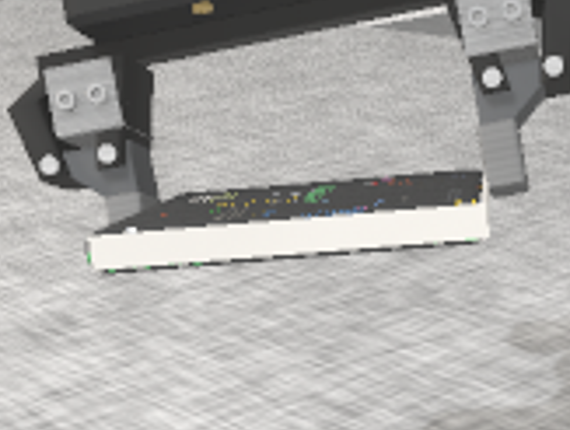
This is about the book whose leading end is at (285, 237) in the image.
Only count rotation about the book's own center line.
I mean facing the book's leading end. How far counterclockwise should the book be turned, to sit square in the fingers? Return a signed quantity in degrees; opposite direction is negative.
6
